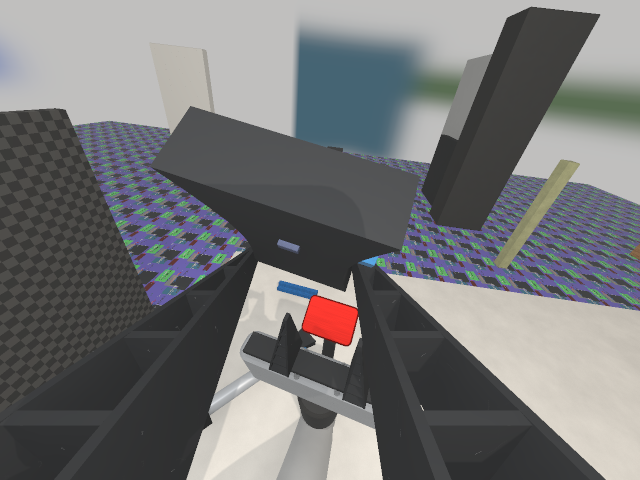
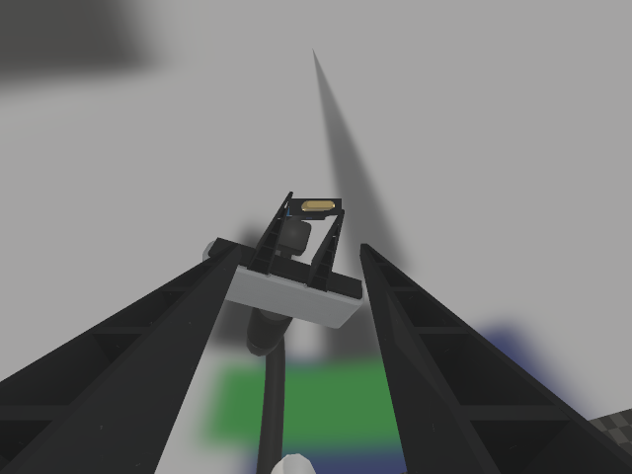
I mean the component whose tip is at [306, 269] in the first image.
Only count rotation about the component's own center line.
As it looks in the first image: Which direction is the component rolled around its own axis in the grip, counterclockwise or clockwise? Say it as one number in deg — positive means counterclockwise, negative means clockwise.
-19
